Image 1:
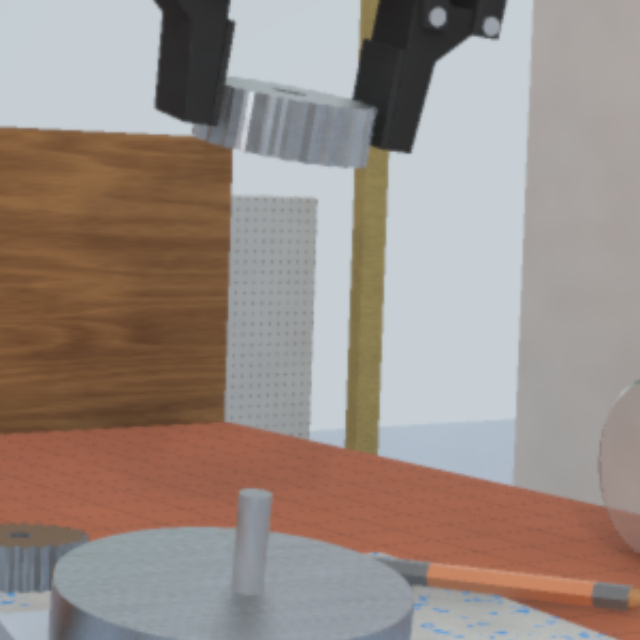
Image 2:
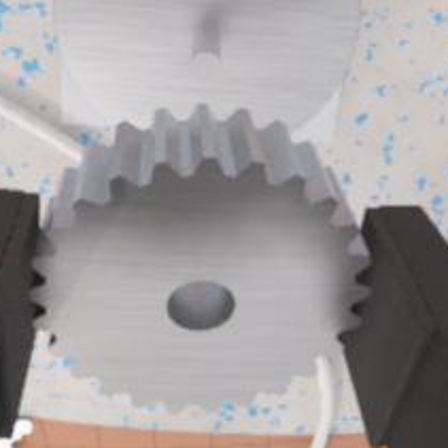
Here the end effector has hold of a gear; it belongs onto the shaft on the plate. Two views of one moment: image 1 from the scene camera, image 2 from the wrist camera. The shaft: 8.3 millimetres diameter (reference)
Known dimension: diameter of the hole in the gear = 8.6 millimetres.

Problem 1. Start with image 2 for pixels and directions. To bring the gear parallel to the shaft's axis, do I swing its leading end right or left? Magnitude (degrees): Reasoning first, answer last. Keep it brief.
Leading end at [196, 241]
10 mm back along its center line: [199, 285]
If it were straight, that would be at [193, 283]
The difference has a component of 6.4 px right
At about 7.8 px/mm, that's 6.4 / 7.8 = 0.8 mm
Its tail end leans asin(0.8 / 10) = 5° that way, so its leading end points left
Final answer: 5° right
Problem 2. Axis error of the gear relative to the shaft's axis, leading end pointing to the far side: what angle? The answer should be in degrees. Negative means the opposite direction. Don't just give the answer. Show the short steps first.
If it were straight, the gear would be seen about 34° from end-on
It's seen about 36° from end-on
Its tail end leans 36 - 34 = 2° to the far side, so its leading end points to the near side
Final answer: -2
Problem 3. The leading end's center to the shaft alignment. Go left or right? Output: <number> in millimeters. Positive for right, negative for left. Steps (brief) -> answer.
Leading end at [196, 241], shaft at [205, 67]
Gap along the axis ≈ 85.7 mm
Pushed straight on, it lands at [206, 55]
Its miss has a component of 0.4 px right
Scale that way ≈ 3.86 px/mm
Offset = 0.4 / 3.86 = 0.1 mm
Final answer: -0.1
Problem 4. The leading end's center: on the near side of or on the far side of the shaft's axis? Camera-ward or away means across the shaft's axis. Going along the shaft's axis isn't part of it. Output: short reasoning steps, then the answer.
Image 2: leading end at [196, 241], shaft at [205, 67]
Image 1: leading end at [279, 149], shaft at [255, 493]
Let g be the gap along the axis, d the offset away from image 2's camera, and s the offset to the right in image 2
s ≈ 0.1 mm
In image 2 it looks 24.6 mm out along the axis: 0.32 g + 0.95 d = 24.6
In image 1 it looks 83.3 mm out along the axis: 0.96 g - 0.25 d + 0.12 s = 83.3
Solving: g = 86.0 mm, d = -3.1 mm
Final answer: near side
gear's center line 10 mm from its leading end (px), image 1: [286, 108]
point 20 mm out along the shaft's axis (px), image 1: [262, 415]
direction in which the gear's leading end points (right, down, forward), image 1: [-0.19, 0.97, 0.18]
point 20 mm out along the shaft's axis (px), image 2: [204, 95]
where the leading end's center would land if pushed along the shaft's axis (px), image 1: [250, 489]
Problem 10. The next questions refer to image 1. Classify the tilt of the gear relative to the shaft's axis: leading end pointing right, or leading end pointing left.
left
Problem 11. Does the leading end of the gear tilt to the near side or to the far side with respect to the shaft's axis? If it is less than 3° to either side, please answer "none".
none
